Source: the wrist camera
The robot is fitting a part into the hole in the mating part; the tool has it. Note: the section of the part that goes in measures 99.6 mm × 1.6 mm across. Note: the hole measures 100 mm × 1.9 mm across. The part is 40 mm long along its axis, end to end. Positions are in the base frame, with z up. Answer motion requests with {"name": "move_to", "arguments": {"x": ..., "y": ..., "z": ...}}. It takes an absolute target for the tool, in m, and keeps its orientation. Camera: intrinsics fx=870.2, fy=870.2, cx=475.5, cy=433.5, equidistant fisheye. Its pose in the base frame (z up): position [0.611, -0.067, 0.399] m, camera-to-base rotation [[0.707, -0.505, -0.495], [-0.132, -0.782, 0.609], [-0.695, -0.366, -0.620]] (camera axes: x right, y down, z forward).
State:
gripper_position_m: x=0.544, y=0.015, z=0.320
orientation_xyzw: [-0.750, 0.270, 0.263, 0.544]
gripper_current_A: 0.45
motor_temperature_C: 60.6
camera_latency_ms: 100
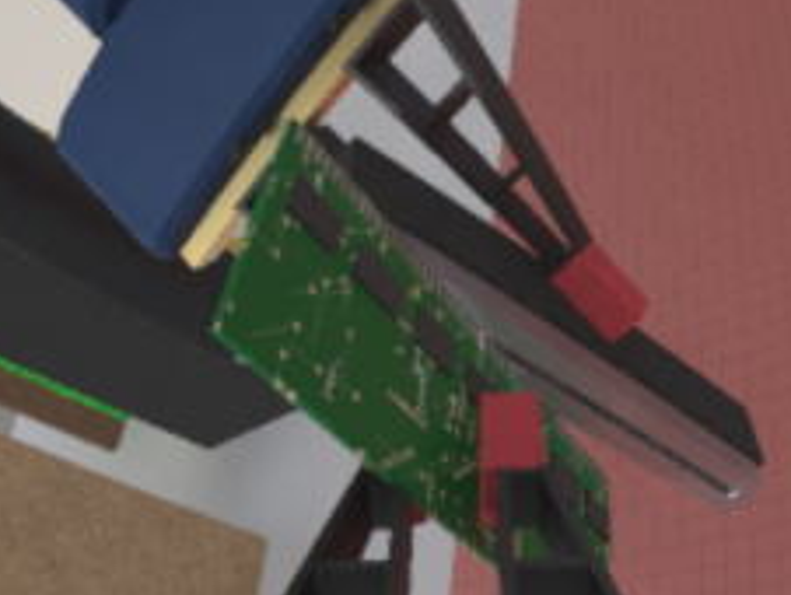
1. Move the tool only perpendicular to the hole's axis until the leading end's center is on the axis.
{"name": "move_to", "arguments": {"x": 0.544, "y": 0.012, "z": 0.295}}
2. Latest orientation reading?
[-0.750, 0.270, 0.263, 0.544]
